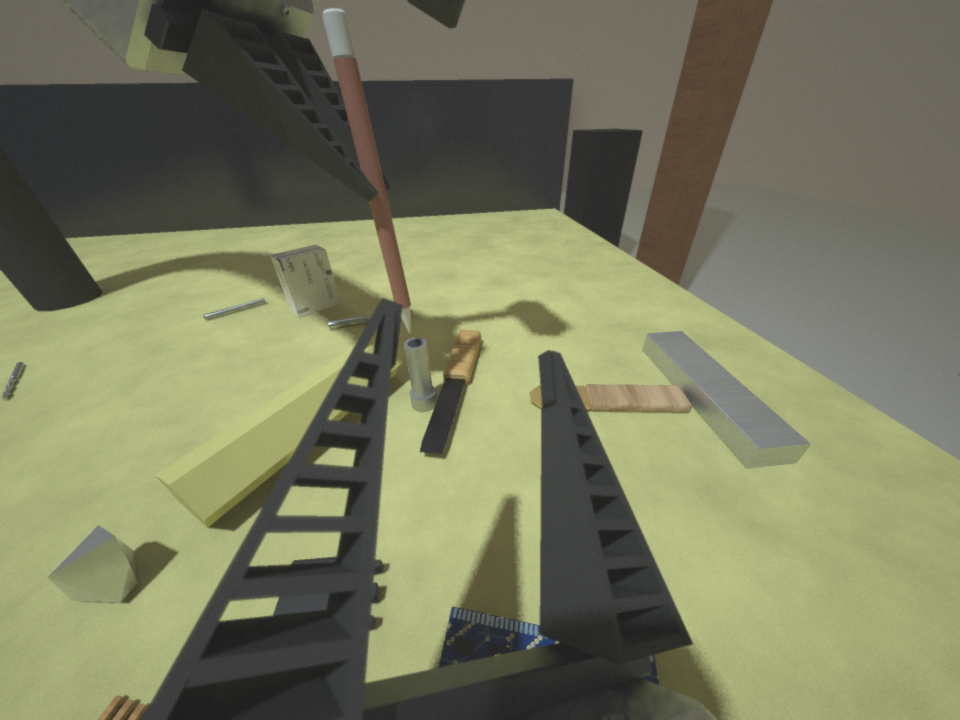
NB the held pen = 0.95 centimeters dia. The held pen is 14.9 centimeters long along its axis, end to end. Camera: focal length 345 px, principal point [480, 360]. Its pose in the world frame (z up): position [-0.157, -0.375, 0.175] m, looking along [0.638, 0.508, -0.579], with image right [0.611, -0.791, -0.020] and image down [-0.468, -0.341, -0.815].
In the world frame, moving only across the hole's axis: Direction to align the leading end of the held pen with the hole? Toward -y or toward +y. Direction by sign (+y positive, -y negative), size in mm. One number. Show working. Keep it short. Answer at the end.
Move to the right ≈ 2.5 mm, along [0.78, -0.63, 0.00]
Move further from the camera ≈ -0.5 mm, along [0.63, 0.78, 0.00]
y: 2.5 × -0.63 + -0.5 × 0.78 = -2.0 mm
=> -2.0

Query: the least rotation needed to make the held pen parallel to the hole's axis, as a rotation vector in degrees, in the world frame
[4, 1, 0]

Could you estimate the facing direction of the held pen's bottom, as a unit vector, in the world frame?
[0.03, -0.07, -1.00]

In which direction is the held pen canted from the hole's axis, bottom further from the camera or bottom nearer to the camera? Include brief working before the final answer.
If it were straight, the held pen would be seen about 60° from end-on
It's seen about 62° from end-on
Its upper end leans 62 - 60 = 2° further from the camera, so its bottom points nearer to the camera
=> Nearer

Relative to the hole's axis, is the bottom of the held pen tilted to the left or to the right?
Right

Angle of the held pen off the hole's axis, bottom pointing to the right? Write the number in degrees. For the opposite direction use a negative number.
+4

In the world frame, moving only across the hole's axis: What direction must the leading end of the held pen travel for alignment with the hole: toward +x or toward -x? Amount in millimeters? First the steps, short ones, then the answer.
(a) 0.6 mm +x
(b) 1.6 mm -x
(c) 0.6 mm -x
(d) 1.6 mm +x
Move to the right ≈ 2.5 mm, along [0.78, -0.63, 0.00]
Move further from the camera ≈ -0.5 mm, along [0.63, 0.78, 0.00]
x: 2.5 × 0.78 + -0.5 × 0.63 = 1.6 mm
=> d

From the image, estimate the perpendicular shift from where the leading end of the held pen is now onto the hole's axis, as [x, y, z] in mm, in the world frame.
[1.6, -2.0, 0.0]

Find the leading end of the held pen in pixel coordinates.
[409, 333]

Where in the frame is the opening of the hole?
[415, 343]

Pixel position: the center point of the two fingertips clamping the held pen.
[380, 194]

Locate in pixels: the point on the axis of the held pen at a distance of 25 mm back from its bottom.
[401, 297]

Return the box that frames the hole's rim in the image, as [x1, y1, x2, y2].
[407, 339, 423, 347]

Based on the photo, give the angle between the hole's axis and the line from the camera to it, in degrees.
58

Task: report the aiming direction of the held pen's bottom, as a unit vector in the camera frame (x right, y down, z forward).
[0.09, 0.83, 0.56]

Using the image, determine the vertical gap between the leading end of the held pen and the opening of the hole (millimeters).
7.7

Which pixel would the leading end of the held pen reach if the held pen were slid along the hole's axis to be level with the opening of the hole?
[411, 343]
